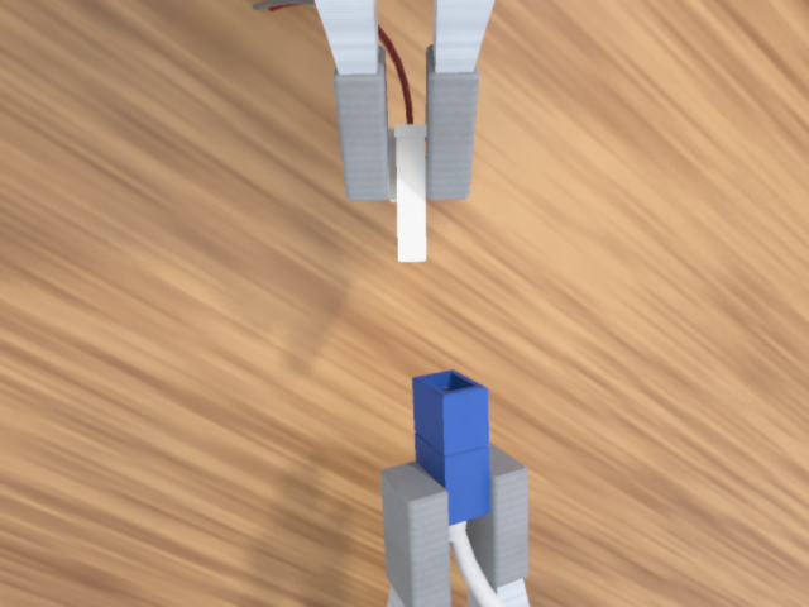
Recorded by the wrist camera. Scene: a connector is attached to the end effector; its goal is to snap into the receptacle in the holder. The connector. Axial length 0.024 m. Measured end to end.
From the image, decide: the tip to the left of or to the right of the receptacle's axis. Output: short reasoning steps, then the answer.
Tip at (411, 259), receptacle at (448, 381)
Gap along the axis ≈ 20.6 mm
Pushed straight in, it lands at (416, 364)
Its miss has a component of 31.9 px to the left
Scale that way ≈ 5.38 px/mm
Offset = 31.9 / 5.38 = 5.9 mm
Answer: left

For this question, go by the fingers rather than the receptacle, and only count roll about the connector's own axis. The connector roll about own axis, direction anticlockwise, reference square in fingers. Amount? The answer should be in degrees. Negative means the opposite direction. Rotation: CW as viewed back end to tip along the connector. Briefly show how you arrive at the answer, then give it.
Across its tip, its midline runs from (398, 259) to (425, 259)
Square in the fingers, that would run from (398, 259) to (425, 259)
So it's rolled about 0°
Answer: 0

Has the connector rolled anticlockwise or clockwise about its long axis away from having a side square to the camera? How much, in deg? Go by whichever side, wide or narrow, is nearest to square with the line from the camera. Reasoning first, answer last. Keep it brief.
Across its tip, its midline runs from (398, 259) to (425, 259)
Square to the camera, that would run from (398, 259) to (425, 259)
So it's rolled about 0°
Answer: 0°

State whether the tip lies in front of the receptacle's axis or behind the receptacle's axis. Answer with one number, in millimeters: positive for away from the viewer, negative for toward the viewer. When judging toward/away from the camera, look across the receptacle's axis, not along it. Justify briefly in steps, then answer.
Tip at (411, 259), receptacle at (448, 381)
Gap along the axis ≈ 20.6 mm
Pushed straight in, it lands at (416, 364)
Its miss has a component of 18.2 px away from the viewer
Scale that way ≈ 1.71 px/mm
Offset = 18.2 / 1.71 = 10.6 mm
Answer: 10.6

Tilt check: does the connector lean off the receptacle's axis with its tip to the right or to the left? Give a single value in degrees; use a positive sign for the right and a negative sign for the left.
-2

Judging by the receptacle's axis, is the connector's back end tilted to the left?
no

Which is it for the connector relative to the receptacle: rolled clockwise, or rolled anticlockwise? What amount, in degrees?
25° clockwise
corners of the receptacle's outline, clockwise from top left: (423, 377), (450, 372), (475, 385), (446, 392)
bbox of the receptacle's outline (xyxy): [423, 372, 475, 392]
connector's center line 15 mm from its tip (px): (410, 177)
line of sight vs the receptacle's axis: 71°
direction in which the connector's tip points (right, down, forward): [0.02, 0.98, 0.19]
